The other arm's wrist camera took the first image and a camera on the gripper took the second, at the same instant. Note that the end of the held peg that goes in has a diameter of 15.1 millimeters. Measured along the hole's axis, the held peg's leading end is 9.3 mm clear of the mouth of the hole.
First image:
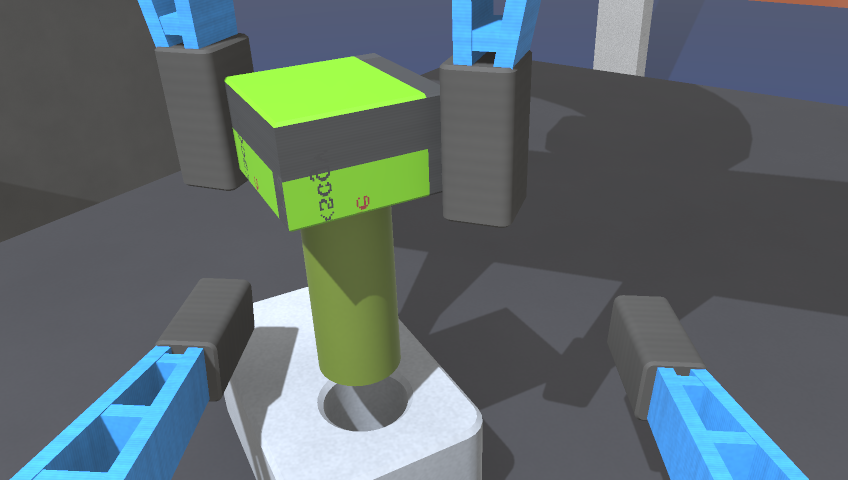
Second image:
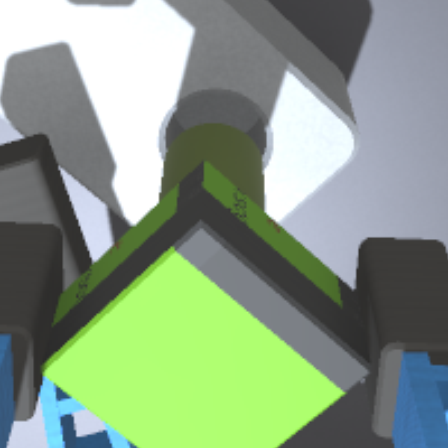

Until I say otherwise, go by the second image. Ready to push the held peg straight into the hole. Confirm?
Yes. It's lined up and straight, so slide it straight in.
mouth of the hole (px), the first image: [365, 396]
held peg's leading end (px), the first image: [360, 358]
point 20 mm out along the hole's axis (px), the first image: [357, 310]
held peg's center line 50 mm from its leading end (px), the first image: [333, 94]
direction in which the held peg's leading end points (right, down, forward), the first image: [0.03, 0.87, 0.48]
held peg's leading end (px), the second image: [213, 168]
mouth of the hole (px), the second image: [215, 142]
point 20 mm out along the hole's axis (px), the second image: [213, 199]
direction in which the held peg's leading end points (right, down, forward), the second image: [0.03, -0.42, 0.91]
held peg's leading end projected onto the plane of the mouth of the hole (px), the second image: [214, 143]
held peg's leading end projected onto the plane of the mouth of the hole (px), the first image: [363, 397]
